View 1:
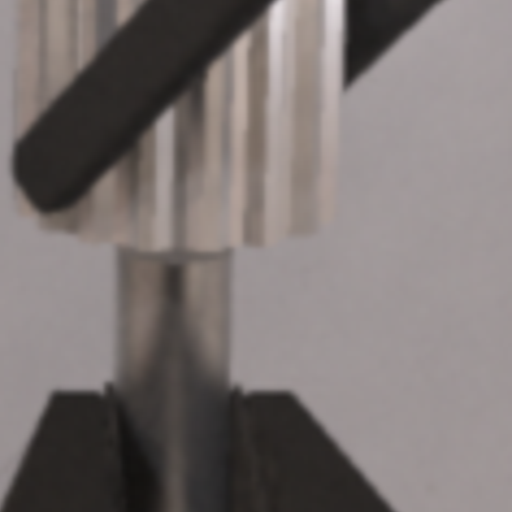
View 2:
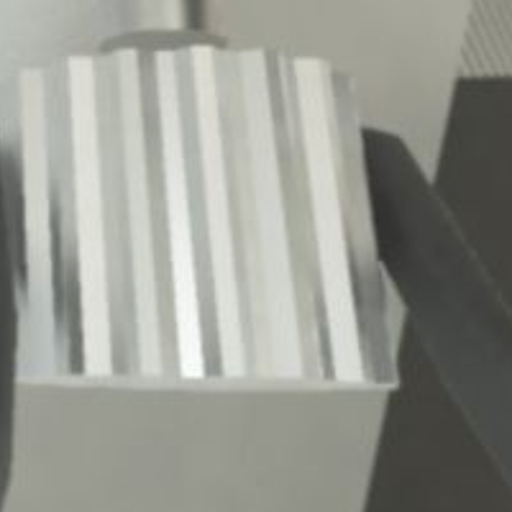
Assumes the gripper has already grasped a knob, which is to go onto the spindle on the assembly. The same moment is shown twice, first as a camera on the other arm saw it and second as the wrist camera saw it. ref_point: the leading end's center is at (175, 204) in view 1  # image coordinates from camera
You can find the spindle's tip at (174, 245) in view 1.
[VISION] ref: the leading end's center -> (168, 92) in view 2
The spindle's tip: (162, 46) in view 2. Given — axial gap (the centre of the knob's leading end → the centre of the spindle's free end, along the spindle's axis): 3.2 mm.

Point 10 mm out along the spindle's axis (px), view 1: (176, 110)
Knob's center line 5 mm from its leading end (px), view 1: (176, 136)
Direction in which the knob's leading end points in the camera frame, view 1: [-0.01, 0.98, 0.18]
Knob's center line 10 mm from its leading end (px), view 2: (182, 250)
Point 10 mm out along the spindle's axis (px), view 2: (175, 199)
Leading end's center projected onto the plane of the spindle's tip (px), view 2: (164, 45)
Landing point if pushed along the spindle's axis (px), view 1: (174, 246)

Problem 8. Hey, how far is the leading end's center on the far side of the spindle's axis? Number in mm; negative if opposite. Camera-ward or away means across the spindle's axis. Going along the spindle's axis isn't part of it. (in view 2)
-0.1

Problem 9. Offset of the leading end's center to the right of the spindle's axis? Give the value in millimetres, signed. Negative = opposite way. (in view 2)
0.1

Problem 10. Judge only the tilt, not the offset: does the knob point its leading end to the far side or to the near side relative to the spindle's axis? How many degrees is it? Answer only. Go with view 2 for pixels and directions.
0°
